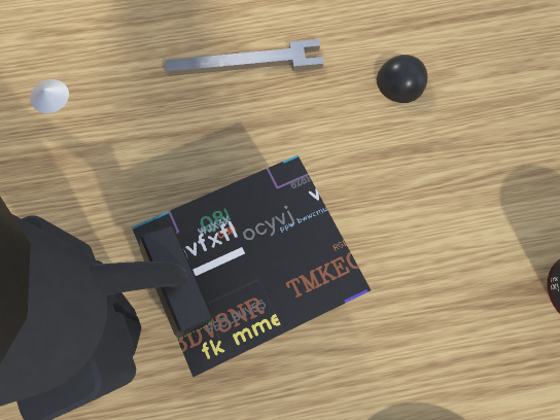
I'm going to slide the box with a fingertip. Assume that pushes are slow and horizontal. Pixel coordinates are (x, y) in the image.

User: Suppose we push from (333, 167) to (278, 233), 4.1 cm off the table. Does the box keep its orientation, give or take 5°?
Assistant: Yes.
